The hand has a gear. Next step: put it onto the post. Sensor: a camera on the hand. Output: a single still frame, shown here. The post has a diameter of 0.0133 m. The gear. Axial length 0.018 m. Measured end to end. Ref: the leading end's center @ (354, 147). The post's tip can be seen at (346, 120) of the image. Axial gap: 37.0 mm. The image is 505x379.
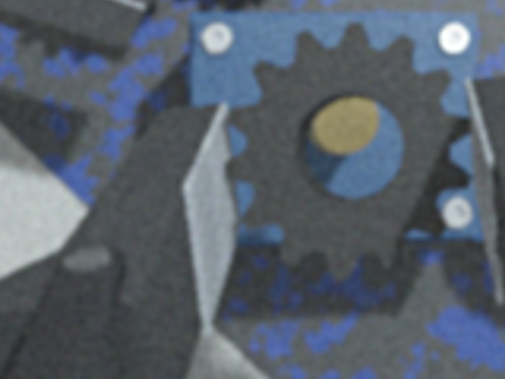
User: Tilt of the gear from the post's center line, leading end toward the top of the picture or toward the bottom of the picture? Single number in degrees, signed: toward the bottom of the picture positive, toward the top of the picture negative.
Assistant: -1

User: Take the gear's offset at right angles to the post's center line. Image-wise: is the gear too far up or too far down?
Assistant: Too far down

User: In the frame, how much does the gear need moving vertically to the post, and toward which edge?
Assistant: 6 mm, toward the top edge

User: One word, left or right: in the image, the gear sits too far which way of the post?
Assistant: left

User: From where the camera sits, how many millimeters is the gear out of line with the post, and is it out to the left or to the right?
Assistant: 1 mm, to the left

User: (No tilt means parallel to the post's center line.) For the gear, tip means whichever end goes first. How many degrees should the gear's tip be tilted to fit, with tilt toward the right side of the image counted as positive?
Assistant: -8°

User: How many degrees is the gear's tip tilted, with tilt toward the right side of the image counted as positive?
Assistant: 8°
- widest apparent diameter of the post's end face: 66 px
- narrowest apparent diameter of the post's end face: 65 px
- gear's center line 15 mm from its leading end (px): (349, 147)
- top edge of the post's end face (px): (346, 87)
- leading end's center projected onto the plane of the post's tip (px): (339, 148)
